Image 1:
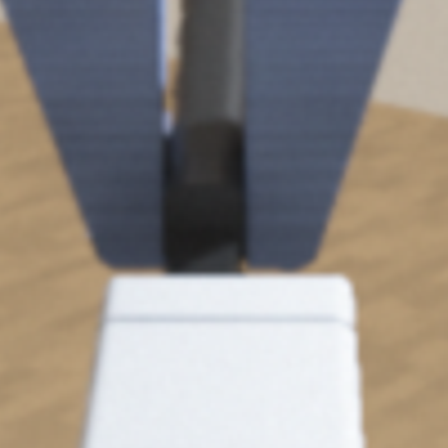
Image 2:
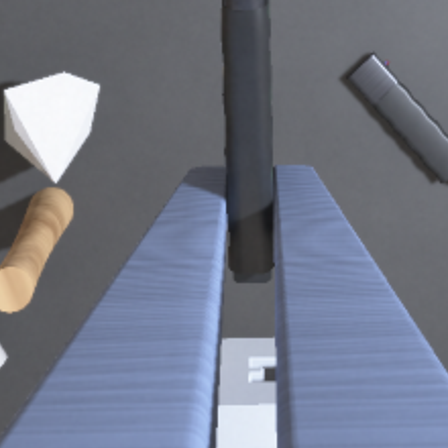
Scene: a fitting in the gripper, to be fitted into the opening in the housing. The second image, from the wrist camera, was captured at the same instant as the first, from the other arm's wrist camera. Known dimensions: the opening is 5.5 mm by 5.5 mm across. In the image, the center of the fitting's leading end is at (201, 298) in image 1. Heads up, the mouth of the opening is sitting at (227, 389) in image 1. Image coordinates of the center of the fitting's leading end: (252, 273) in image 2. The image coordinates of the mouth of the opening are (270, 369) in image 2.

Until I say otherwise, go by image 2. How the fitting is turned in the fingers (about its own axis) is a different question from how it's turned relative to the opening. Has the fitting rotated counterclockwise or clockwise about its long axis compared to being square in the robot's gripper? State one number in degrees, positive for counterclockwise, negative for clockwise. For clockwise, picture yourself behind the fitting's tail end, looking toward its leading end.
0.0
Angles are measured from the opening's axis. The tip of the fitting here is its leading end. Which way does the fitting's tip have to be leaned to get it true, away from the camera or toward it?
Toward
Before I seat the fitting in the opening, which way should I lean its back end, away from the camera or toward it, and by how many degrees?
Away from the camera, by 10.3 degrees.
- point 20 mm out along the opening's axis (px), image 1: (232, 261)
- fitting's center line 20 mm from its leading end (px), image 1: (209, 150)
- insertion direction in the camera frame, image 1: [0.00, 0.25, -0.97]
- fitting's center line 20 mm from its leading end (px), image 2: (249, 143)
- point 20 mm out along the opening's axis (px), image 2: (267, 230)
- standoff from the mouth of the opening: 14 mm
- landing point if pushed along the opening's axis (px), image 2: (255, 369)
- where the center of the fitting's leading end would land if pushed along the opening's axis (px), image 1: (195, 390)
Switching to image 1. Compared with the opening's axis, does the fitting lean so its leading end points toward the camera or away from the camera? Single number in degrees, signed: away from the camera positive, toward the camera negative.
10.2
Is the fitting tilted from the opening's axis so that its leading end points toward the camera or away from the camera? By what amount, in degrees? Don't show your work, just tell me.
away, 10.2°
